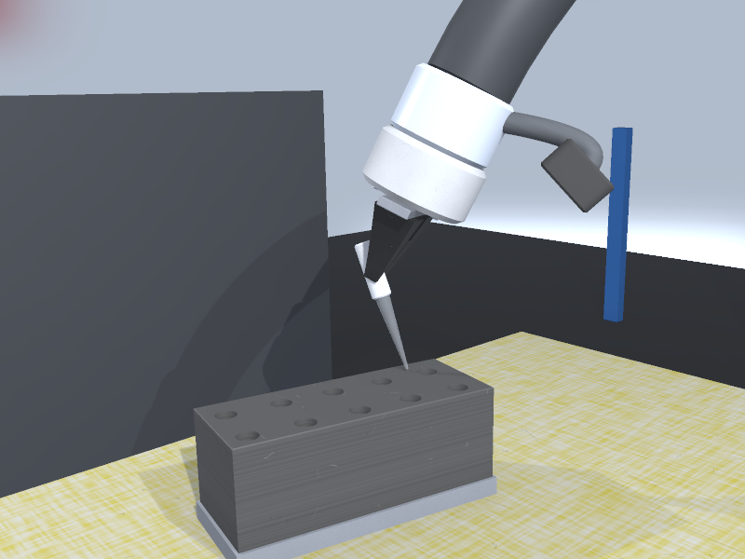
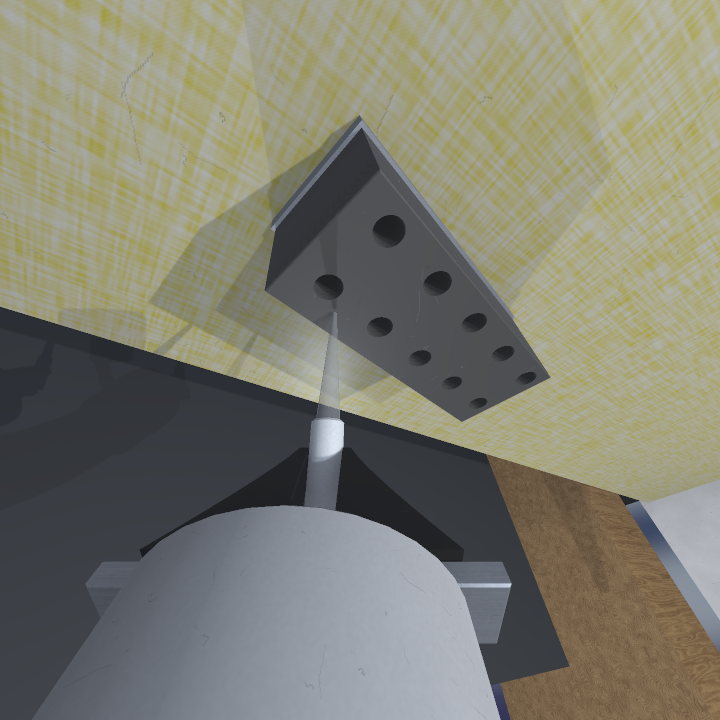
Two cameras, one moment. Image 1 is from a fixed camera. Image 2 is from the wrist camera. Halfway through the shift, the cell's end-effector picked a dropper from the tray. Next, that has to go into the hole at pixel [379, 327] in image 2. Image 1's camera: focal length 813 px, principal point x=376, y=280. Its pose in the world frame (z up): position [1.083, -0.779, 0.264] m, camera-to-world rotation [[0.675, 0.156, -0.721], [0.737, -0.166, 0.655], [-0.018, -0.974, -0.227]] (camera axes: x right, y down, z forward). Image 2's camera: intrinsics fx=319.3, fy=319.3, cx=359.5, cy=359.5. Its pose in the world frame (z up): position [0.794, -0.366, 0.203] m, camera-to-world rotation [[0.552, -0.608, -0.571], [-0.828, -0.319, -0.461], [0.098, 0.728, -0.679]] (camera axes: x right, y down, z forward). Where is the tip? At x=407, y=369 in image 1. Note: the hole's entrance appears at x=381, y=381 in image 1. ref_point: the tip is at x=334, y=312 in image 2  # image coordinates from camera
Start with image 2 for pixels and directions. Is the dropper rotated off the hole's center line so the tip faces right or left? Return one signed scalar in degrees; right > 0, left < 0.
9
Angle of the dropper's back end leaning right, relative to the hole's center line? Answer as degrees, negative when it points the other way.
-9
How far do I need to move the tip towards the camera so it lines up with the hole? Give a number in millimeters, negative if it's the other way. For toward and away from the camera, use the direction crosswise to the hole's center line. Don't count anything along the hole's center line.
-14.5
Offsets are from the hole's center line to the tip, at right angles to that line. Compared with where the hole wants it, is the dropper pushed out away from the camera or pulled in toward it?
Pulled in
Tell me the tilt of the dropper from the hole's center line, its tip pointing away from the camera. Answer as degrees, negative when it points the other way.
-20
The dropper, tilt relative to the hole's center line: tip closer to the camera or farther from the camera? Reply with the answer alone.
closer
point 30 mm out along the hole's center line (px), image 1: x=380, y=336
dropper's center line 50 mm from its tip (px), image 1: x=382, y=298
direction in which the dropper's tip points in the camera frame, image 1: [0.33, 0.94, 0.02]
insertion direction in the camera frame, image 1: [0.02, 0.97, 0.23]
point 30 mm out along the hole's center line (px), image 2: x=389, y=371
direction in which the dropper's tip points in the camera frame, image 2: [0.02, -0.92, 0.39]
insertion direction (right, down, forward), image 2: [-0.10, -0.73, 0.68]
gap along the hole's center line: 1.5 mm
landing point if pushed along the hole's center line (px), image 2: x=334, y=311
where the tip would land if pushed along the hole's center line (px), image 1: x=407, y=371
